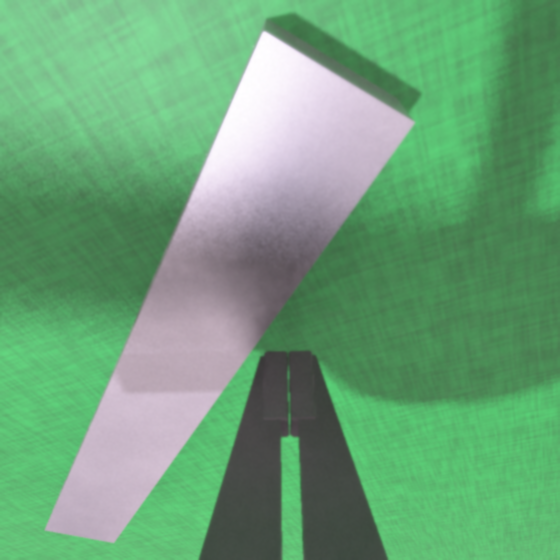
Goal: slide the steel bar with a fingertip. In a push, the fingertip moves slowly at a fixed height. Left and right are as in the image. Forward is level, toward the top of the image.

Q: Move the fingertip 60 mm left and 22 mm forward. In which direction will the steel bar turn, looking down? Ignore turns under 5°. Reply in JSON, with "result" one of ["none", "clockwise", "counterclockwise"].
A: {"result": "counterclockwise"}
